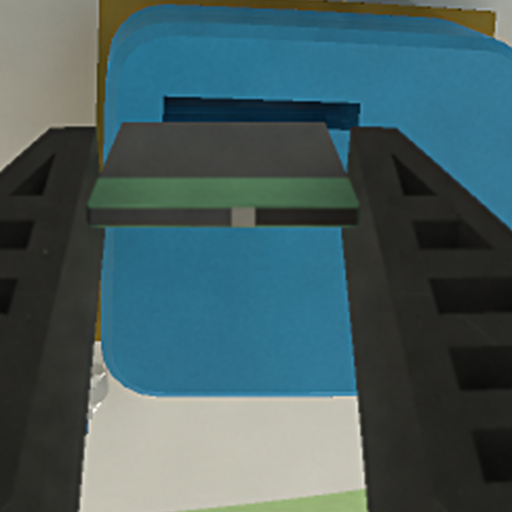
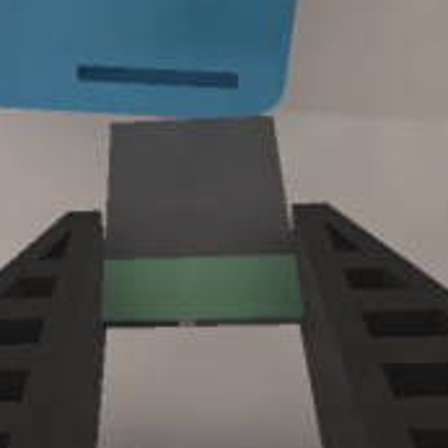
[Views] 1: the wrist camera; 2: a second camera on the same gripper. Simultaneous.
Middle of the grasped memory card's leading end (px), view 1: [223, 130]
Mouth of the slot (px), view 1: [262, 113]
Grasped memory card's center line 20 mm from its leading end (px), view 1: [223, 178]
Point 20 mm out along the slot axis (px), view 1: [286, 151]
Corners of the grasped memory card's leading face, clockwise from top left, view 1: [122, 121], [324, 121], [323, 138], [122, 138]
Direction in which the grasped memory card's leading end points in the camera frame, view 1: [0.00, -0.27, 0.96]
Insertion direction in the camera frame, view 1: [-0.09, -0.26, 0.96]
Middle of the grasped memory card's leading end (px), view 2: [191, 122]
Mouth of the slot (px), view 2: [157, 77]
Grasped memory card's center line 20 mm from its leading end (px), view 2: [197, 237]
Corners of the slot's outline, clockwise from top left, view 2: [76, 65], [238, 73], [237, 89], [78, 80]
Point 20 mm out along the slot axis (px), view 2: [144, 178]
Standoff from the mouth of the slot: 9.3 mm
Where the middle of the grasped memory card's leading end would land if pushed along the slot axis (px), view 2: [194, 78]
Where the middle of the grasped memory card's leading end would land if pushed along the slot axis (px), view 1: [216, 113]

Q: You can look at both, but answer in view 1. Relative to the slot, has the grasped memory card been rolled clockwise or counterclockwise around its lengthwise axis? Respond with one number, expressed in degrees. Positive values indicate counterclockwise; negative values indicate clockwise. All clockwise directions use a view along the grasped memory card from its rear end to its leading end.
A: +3

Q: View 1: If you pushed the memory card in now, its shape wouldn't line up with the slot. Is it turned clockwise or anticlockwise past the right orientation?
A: It's turned anticlockwise past it.
